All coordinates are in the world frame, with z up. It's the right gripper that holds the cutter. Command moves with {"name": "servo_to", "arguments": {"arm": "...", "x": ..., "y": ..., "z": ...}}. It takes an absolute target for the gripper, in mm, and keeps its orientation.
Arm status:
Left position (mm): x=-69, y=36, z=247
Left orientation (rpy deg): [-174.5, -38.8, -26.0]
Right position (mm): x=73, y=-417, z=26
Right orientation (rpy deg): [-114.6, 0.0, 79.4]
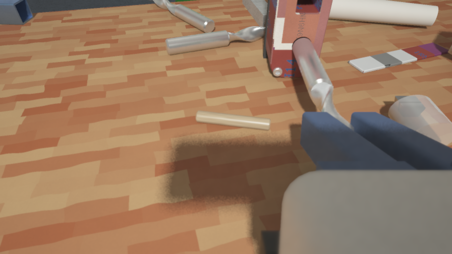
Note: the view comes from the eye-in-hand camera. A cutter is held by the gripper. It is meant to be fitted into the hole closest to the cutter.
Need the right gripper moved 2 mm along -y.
{"name": "servo_to", "arguments": {"arm": "right", "x": 73, "y": -419, "z": 26}}
